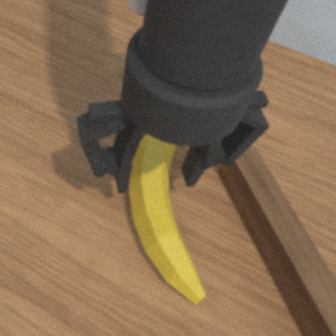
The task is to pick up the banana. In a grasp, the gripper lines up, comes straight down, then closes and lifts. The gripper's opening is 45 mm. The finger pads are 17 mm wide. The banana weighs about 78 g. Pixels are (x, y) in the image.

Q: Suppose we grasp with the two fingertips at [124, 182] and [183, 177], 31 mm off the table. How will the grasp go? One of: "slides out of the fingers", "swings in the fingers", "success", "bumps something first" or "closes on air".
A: closes on air
